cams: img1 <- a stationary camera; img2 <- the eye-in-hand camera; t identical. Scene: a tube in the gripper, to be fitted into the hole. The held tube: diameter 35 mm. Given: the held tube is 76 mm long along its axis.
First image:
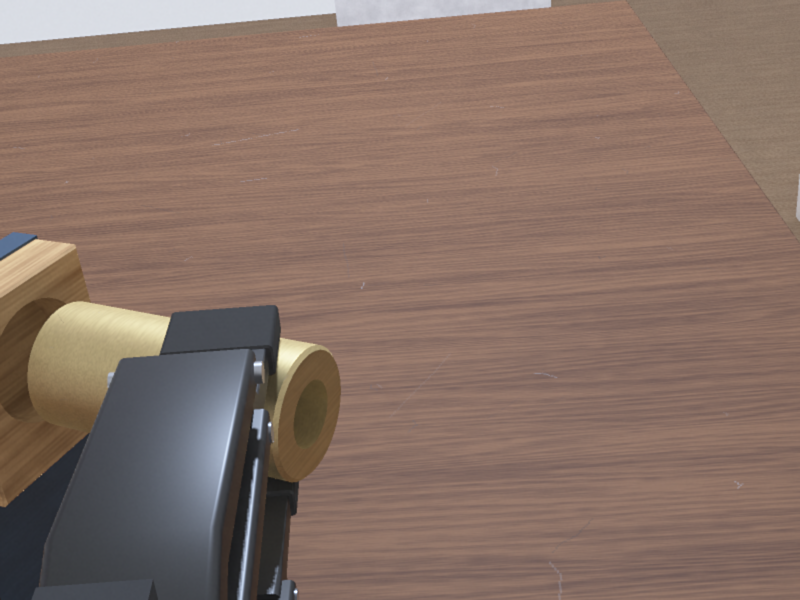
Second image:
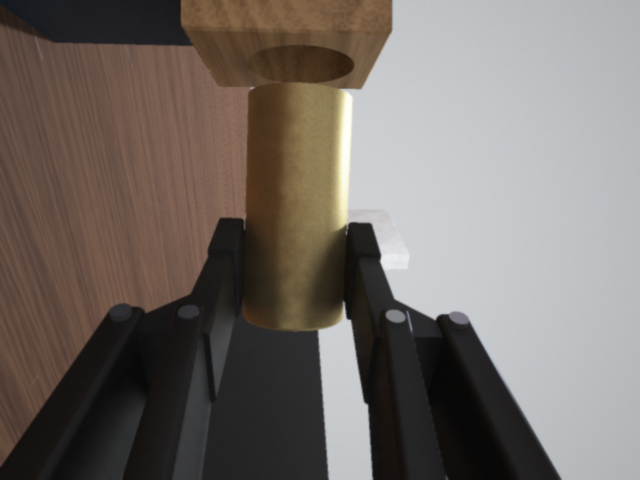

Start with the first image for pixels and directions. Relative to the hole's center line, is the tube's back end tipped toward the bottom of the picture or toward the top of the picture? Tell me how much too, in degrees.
1° down
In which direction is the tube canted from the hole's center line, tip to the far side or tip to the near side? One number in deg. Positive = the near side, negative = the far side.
2
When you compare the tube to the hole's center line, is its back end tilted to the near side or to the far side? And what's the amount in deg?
2° to the far side
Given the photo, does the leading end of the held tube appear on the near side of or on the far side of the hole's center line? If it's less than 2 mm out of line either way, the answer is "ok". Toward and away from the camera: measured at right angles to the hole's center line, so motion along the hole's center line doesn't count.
ok
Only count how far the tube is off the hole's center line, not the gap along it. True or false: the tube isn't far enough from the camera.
False
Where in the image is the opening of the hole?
(41, 360)
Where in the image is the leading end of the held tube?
(72, 363)
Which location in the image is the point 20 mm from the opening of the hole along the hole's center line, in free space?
(97, 371)
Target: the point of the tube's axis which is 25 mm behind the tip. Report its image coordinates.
(146, 379)
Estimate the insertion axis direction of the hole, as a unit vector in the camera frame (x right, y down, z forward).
[-0.90, -0.12, 0.41]
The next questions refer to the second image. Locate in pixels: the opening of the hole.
(300, 66)
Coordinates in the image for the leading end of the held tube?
(300, 98)
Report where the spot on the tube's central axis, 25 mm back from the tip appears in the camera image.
(298, 172)
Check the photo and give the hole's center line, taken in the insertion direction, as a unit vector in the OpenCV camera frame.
[0.00, -1.00, -0.06]
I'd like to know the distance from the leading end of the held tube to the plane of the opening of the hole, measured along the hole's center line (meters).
0.0100
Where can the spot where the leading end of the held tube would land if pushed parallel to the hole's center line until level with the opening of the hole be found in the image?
(300, 68)
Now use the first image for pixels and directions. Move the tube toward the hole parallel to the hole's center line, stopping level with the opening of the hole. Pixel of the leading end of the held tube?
(45, 358)
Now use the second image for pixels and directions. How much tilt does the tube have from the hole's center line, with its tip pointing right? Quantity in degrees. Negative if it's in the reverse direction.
2
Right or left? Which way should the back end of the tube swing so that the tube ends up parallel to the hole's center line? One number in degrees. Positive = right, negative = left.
2
